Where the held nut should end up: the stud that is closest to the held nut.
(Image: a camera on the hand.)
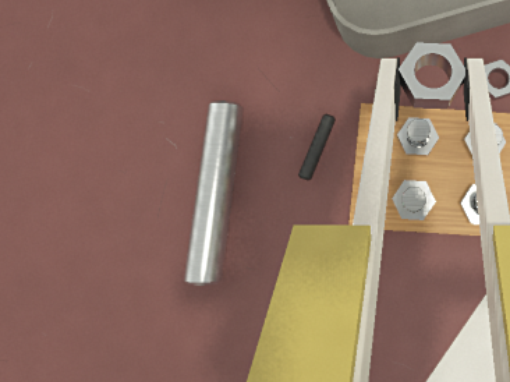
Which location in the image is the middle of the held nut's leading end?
[430, 81]

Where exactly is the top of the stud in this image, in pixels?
[418, 130]

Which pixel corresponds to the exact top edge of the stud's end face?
[418, 118]

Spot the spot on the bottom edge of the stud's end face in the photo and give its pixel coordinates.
[418, 141]

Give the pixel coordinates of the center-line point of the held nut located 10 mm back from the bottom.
[433, 70]

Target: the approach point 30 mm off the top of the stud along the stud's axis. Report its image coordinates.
[420, 119]

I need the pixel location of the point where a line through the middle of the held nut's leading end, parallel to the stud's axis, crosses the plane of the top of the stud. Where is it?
[424, 122]

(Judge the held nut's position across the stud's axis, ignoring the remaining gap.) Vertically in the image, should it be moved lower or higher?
Lower

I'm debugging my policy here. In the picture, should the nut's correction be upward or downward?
Downward

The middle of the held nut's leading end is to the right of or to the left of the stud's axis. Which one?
Right

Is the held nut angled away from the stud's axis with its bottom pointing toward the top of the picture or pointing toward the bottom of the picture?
Down

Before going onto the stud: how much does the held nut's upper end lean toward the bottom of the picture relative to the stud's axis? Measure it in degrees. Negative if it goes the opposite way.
-7

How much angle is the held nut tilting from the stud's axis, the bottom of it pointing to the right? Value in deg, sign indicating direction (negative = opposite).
-2
